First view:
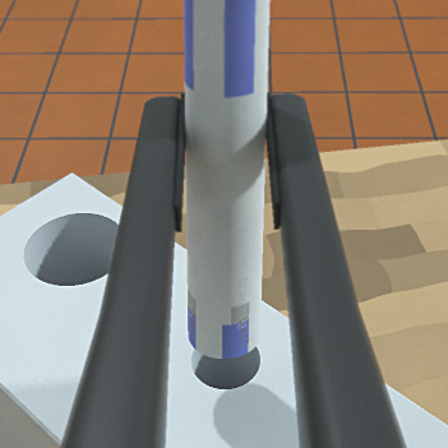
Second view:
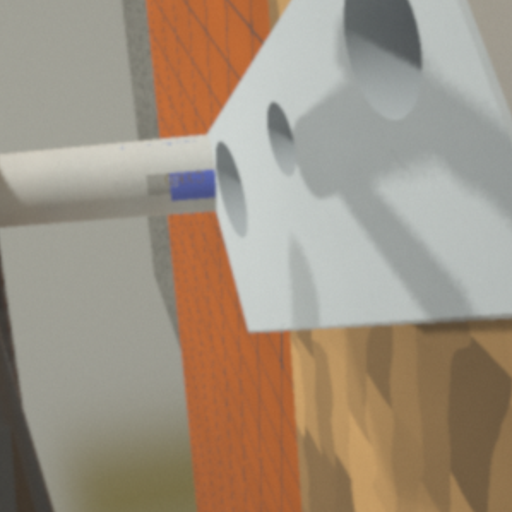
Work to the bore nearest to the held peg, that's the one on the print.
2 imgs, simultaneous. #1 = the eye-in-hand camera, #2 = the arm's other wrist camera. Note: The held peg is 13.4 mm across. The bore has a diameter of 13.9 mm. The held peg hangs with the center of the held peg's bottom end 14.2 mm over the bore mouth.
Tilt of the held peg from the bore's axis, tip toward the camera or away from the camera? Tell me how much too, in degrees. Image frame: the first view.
9° toward
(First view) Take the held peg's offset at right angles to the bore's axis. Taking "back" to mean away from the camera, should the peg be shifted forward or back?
back
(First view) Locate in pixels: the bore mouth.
x=225, y=359
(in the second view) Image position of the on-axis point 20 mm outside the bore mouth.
x=170, y=161
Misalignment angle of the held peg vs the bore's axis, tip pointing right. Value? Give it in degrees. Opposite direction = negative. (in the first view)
-2
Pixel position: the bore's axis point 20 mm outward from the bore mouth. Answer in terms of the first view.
x=223, y=289
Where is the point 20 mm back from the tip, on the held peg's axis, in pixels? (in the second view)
x=96, y=182
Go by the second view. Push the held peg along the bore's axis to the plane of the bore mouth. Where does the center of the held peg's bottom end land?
x=292, y=156
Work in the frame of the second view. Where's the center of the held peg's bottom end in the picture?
x=211, y=172
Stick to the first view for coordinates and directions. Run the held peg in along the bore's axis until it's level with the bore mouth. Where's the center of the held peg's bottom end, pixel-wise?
x=225, y=383
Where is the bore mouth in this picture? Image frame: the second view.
x=280, y=139
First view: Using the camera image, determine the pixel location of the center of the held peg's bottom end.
x=224, y=333
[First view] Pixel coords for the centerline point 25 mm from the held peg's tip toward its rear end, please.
x=224, y=218
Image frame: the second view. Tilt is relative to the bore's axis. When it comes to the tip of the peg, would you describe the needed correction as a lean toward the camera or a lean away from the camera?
Away
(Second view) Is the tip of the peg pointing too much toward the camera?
Yes
